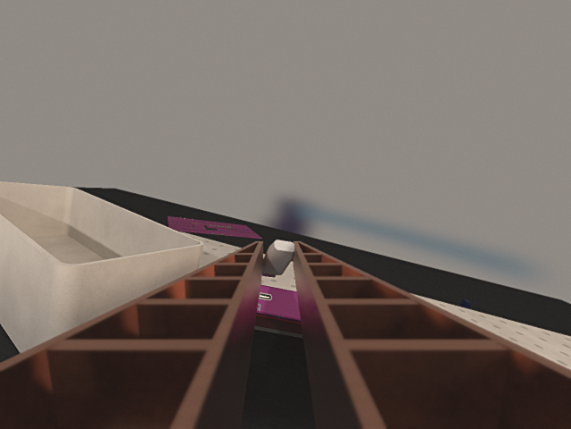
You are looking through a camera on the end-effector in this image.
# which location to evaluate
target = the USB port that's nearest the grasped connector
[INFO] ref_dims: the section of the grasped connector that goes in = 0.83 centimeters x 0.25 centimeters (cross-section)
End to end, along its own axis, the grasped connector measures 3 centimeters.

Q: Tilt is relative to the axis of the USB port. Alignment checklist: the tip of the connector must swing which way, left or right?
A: right
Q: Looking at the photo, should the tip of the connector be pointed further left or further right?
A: It should be pointed further right.
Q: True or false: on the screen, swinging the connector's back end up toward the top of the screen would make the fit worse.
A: True
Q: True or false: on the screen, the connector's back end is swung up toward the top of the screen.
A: True
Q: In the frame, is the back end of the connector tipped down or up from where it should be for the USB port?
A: up
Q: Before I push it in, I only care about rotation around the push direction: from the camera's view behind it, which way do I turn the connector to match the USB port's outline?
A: Clockwise
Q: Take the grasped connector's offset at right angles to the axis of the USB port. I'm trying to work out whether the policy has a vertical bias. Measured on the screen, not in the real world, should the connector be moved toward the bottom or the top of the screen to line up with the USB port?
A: Bottom
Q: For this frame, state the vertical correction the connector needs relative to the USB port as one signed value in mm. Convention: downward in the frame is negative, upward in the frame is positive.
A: -6 mm
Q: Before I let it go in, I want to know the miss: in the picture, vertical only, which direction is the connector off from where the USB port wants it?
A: Up
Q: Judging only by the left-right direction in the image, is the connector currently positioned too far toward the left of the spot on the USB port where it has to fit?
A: Yes
